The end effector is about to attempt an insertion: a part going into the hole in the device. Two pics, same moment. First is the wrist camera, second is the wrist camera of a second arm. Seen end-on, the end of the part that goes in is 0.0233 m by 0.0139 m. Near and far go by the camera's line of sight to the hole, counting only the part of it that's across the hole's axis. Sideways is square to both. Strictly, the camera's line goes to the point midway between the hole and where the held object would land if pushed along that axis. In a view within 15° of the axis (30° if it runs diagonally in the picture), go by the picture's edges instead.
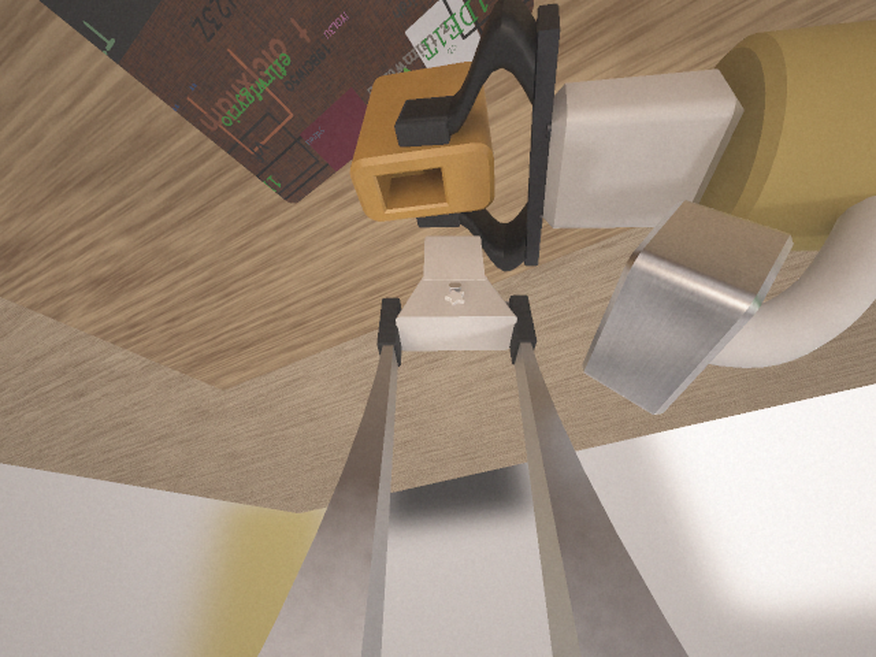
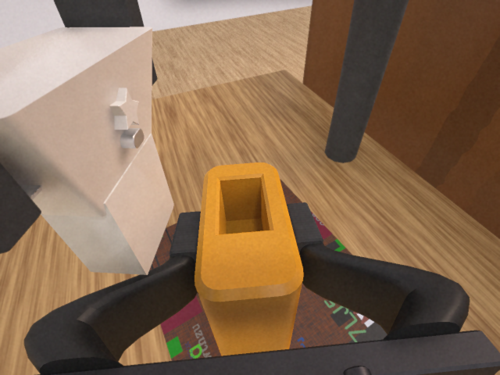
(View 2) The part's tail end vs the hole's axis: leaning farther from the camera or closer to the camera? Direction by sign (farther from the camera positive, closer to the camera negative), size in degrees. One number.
-2

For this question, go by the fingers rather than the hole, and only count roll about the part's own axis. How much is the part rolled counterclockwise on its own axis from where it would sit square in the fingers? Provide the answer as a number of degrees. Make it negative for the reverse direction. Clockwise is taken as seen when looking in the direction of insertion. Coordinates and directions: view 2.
-1

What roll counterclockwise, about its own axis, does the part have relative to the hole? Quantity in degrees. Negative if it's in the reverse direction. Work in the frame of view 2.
-8

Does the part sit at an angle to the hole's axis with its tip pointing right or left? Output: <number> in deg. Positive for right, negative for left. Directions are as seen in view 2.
-1

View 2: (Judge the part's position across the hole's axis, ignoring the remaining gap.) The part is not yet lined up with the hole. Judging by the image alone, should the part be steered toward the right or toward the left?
Toward the right

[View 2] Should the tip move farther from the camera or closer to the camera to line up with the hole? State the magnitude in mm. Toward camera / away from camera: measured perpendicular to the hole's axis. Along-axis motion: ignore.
3 mm farther

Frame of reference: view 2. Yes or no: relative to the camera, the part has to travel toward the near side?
No
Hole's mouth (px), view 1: (412, 191)
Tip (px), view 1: (452, 248)
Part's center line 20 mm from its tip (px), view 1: (453, 281)
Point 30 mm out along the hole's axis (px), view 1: (407, 245)
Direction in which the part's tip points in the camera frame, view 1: [0.00, -0.80, 0.61]
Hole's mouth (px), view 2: (242, 200)
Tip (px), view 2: (138, 236)
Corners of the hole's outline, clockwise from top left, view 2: (219, 178), (260, 175), (270, 227), (218, 232)
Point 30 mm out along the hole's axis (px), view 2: (234, 111)
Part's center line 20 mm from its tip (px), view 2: (110, 183)
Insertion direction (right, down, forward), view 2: [0.04, 0.75, 0.66]
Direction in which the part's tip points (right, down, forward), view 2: [0.01, 0.73, 0.68]
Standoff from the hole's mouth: 1 mm
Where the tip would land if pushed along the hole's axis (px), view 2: (139, 237)
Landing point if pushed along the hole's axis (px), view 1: (452, 247)
